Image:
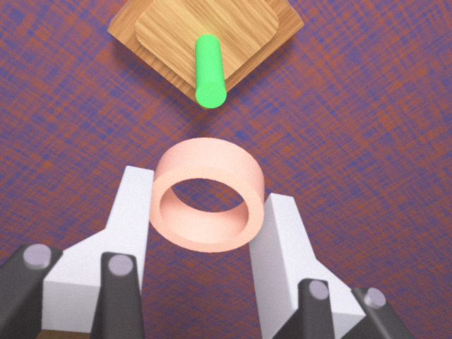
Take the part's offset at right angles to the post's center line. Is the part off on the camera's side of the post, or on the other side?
the camera's side
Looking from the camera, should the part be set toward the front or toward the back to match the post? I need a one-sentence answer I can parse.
It should be set toward the back.
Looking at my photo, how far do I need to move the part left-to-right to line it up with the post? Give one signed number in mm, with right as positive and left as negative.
+2.4 mm
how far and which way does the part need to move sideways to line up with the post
2.4 mm right
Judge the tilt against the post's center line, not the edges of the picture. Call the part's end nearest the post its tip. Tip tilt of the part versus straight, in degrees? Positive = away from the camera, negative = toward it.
+4.6°
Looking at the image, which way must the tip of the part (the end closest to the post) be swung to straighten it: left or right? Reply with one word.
left
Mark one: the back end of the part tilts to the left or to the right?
left
